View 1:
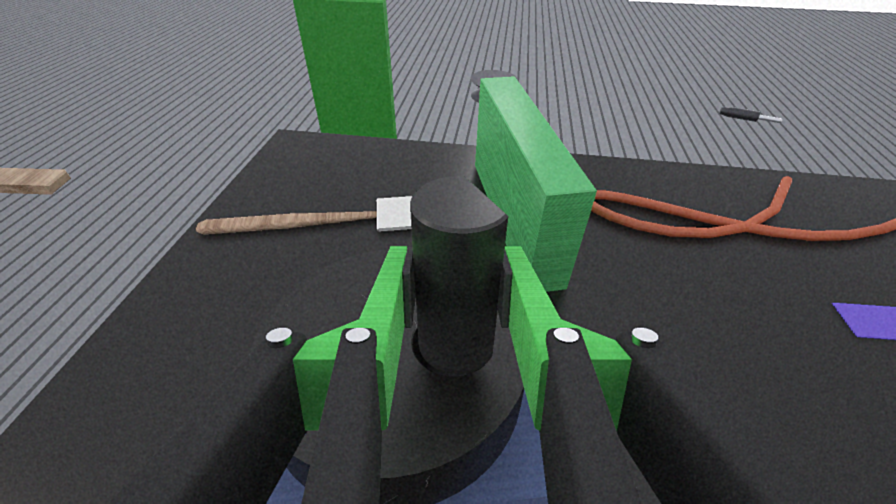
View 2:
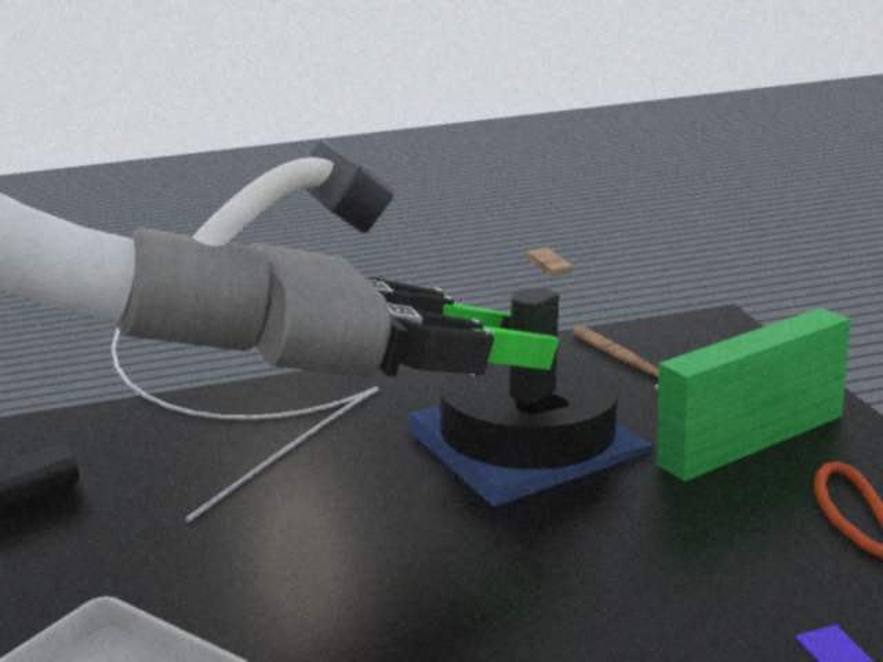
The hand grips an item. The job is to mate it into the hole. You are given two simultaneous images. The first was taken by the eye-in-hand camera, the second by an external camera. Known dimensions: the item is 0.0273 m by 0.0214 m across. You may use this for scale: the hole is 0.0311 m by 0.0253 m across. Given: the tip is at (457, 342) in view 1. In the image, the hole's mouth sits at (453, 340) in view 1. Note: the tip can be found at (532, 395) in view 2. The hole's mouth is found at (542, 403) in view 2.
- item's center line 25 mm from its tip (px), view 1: (458, 292)
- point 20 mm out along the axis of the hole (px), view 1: (453, 303)
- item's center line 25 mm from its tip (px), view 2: (534, 354)
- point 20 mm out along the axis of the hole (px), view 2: (543, 371)
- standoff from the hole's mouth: 7 mm
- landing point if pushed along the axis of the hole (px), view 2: (532, 406)
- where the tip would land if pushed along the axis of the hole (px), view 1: (456, 354)
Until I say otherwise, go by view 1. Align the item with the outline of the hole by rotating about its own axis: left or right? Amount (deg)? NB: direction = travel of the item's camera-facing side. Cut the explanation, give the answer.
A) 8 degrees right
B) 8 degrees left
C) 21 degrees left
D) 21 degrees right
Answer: C
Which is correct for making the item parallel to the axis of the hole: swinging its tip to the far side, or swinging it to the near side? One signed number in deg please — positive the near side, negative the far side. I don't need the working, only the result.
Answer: 0
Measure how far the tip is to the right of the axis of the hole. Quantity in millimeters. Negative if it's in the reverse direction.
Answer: 1
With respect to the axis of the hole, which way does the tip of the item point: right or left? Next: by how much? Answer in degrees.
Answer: 0 degrees
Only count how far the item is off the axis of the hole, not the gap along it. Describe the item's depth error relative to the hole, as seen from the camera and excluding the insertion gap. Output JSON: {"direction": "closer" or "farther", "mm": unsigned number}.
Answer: {"direction": "closer", "mm": 7}
